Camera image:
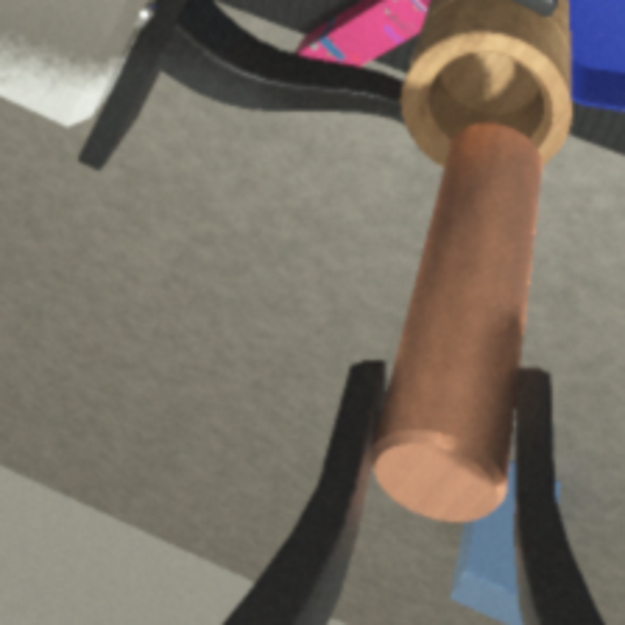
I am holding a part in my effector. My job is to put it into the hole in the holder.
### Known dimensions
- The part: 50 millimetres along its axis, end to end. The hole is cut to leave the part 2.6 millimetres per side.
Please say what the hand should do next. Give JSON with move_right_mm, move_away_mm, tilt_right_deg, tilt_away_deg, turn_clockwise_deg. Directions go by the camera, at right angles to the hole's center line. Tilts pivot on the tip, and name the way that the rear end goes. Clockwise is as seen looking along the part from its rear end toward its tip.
{"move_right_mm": -3.3, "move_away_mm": -6.2, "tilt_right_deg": 3, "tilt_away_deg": -8, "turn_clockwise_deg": 0}
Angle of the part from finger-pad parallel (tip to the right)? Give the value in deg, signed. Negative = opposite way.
7
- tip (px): x=495, y=155
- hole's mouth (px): x=485, y=109
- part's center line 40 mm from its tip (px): x=452, y=395
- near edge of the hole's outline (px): x=491, y=58
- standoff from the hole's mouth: 0.0046 m
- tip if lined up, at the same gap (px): x=482, y=126
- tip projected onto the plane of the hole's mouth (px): x=497, y=138
